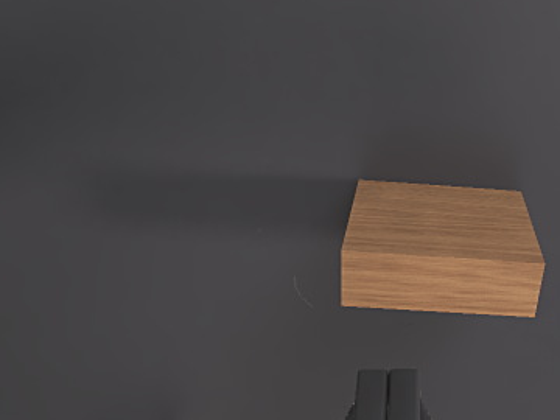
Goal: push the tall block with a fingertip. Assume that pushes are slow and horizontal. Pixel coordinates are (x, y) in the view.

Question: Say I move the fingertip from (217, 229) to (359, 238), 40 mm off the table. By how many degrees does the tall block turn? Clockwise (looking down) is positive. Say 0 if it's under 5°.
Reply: 0
